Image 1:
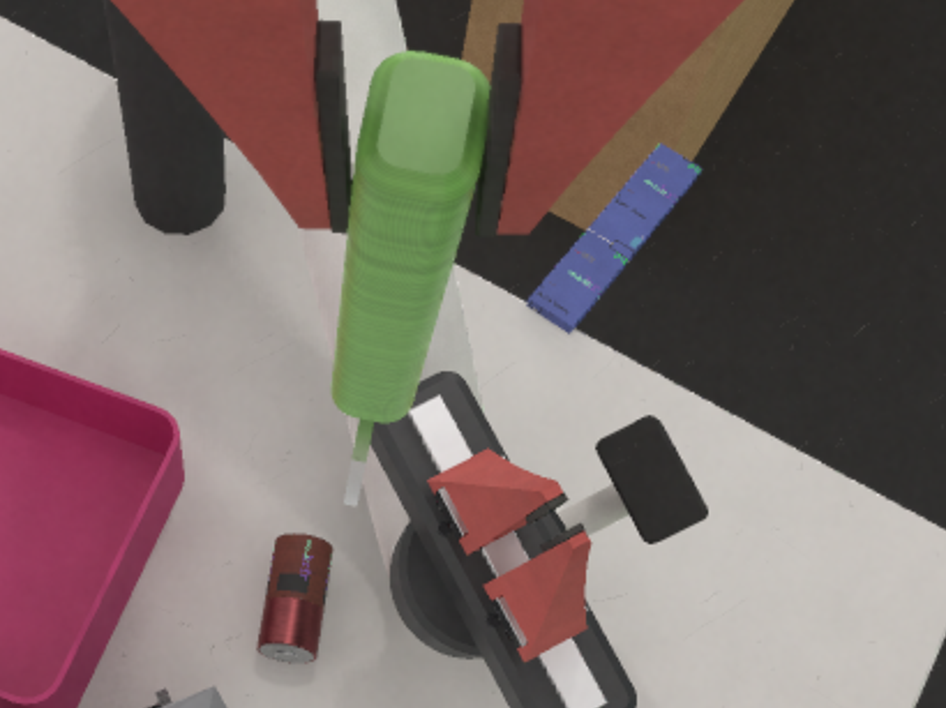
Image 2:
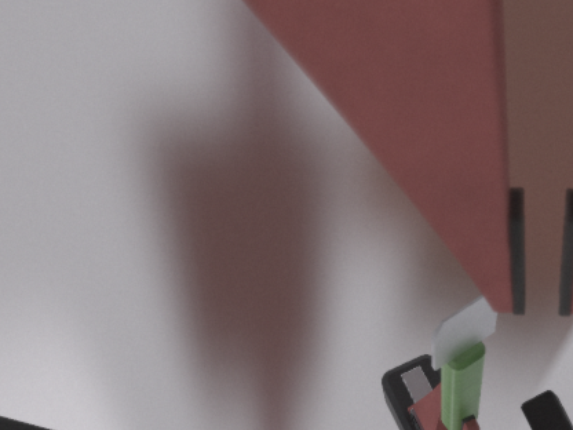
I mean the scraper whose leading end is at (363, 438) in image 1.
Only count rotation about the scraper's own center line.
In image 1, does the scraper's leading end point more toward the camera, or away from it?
Away
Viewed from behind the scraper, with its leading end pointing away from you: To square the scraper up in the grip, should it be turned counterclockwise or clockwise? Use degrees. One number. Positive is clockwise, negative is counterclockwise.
-9
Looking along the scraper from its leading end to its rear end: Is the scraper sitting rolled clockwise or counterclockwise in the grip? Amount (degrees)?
9° counterclockwise
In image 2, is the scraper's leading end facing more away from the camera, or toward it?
Toward
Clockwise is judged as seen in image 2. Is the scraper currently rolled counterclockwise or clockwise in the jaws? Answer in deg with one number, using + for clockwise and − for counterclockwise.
-9
